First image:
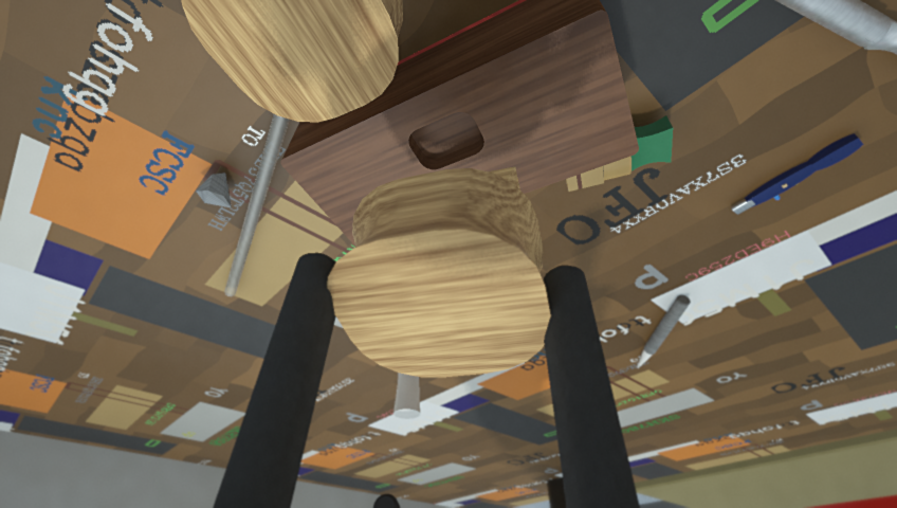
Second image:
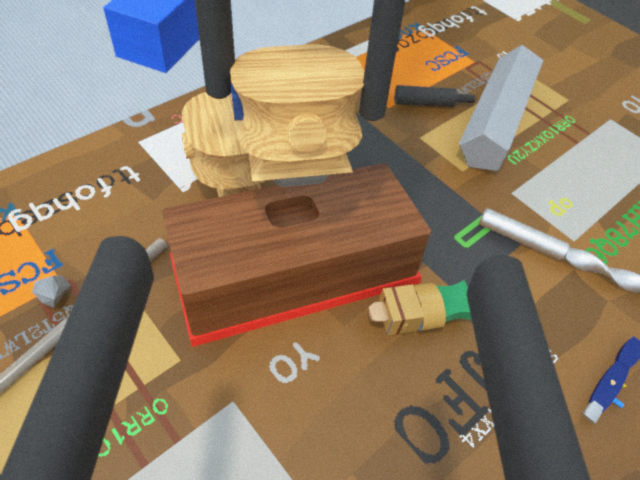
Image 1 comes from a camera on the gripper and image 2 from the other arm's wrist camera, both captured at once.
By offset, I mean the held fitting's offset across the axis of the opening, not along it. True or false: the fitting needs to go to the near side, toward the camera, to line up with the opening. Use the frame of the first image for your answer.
True
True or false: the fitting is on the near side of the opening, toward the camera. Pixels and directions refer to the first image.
False
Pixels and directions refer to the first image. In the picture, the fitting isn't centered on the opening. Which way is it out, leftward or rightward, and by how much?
Rightward, 3.6 mm
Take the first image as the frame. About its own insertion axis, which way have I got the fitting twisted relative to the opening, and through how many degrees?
Clockwise, through 11 degrees.
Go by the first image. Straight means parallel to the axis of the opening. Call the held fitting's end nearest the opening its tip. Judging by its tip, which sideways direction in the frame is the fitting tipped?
Right
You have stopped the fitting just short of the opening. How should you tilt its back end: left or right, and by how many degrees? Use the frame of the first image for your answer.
Right, 3°
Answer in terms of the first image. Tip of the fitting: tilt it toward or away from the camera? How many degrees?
Toward, 6°
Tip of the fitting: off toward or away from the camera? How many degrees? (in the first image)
Away, 6°
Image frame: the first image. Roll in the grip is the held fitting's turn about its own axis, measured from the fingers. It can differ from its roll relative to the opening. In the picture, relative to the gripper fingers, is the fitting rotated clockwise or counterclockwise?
It's rotated counterclockwise.
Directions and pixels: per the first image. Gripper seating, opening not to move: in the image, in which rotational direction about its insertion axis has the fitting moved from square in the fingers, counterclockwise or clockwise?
Counterclockwise
